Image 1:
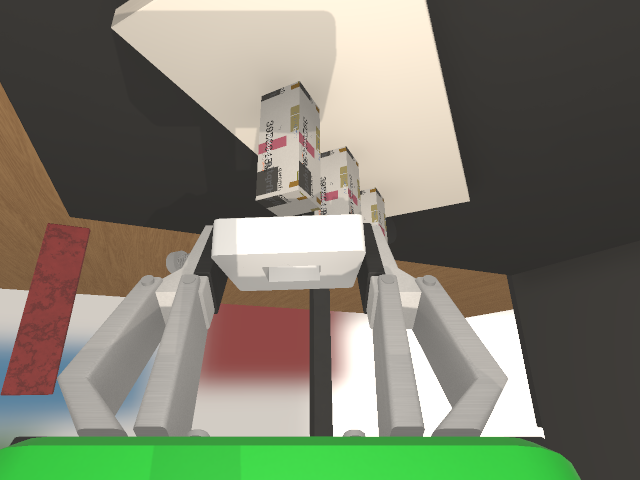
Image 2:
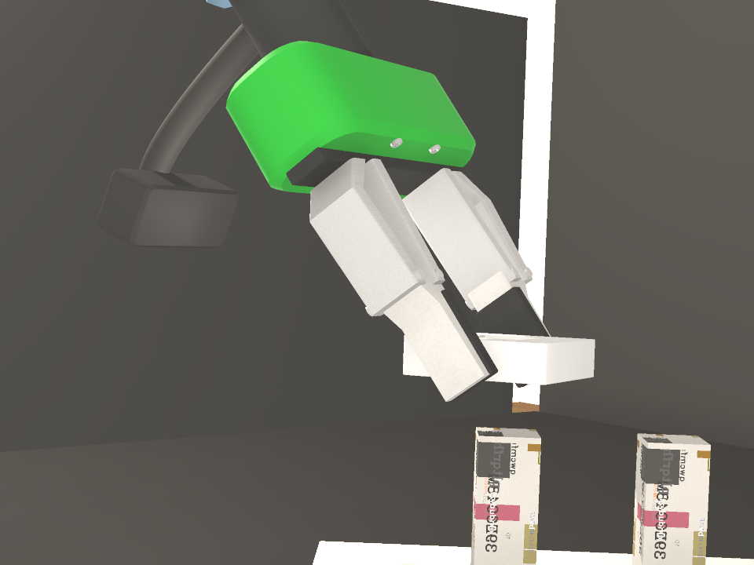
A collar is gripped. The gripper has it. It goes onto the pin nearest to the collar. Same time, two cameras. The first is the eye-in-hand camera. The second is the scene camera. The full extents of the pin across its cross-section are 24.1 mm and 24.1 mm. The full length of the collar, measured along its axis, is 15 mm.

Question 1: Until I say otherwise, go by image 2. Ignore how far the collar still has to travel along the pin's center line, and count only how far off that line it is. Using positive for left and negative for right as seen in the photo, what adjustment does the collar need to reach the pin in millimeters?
-3.9 mm
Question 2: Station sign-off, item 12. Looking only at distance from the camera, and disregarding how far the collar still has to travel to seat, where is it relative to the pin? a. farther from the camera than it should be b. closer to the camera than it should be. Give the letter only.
a
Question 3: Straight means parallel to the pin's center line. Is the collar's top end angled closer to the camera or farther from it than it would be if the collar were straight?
It's angled farther from the camera.
